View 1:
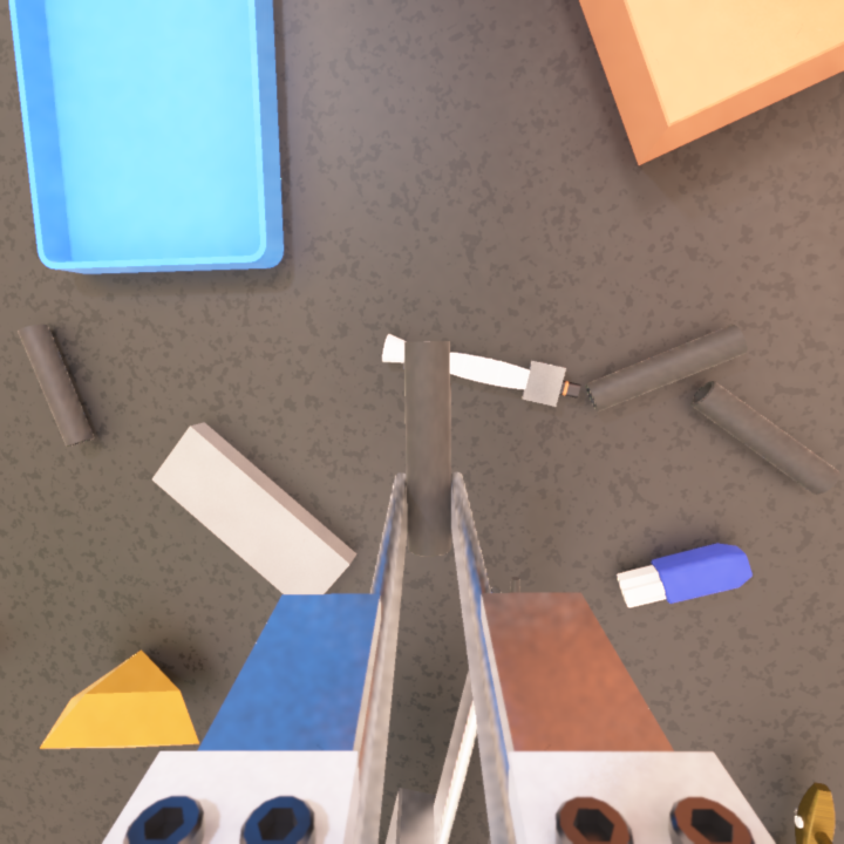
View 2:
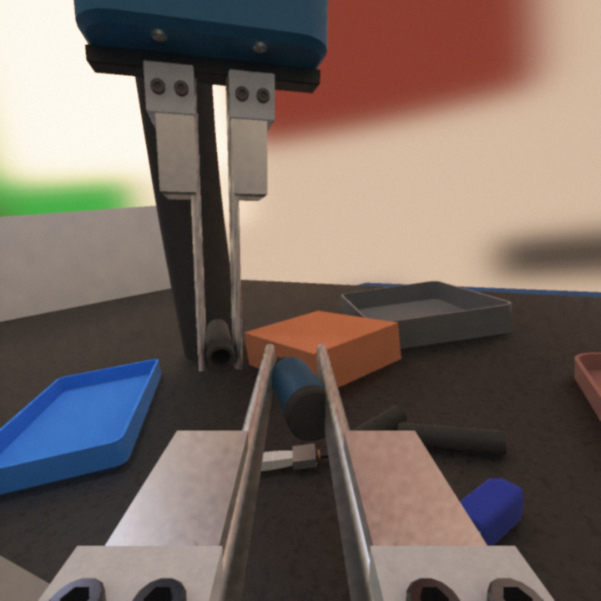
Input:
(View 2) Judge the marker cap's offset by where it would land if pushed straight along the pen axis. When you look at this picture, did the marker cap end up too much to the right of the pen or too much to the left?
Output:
left
